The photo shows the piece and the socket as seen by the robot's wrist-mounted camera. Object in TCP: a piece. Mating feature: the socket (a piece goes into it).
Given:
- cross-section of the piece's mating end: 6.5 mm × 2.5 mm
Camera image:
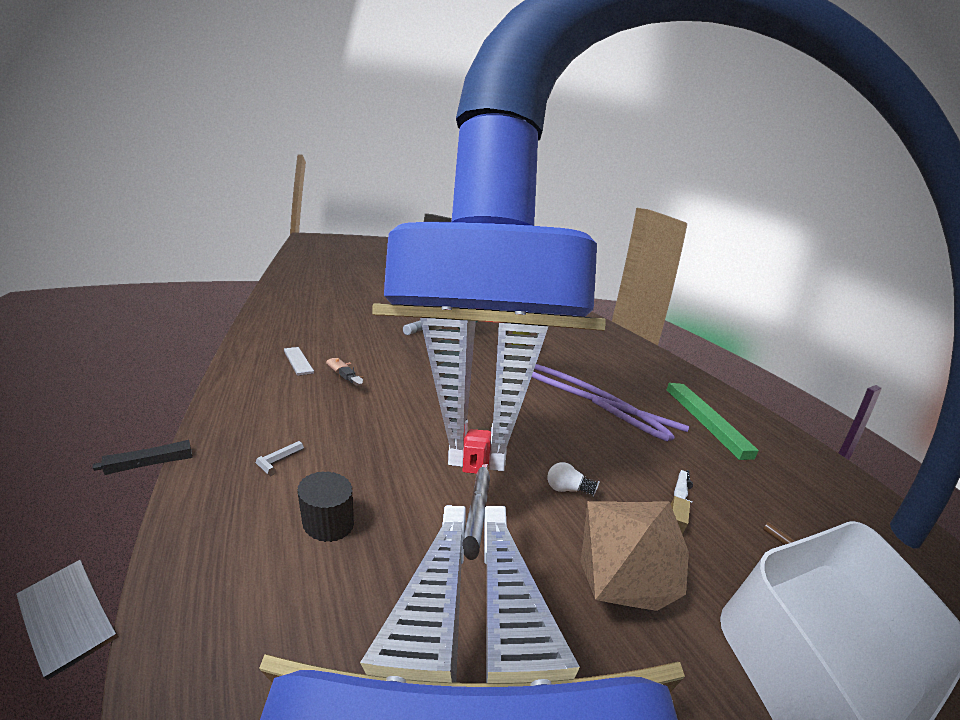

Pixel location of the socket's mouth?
[473, 460]

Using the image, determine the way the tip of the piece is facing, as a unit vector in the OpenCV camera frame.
[0.10, -0.30, 0.95]

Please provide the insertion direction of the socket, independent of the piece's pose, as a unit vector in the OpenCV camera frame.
[0.13, -0.15, 0.98]

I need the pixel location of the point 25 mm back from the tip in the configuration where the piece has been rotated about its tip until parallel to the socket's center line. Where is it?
[477, 493]

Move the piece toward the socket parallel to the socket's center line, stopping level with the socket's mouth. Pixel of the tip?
[486, 463]

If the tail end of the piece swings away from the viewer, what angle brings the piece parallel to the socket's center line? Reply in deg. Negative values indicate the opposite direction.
-8

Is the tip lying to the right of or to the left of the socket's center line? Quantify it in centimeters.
0.64 cm right

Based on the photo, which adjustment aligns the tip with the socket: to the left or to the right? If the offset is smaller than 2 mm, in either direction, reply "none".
left
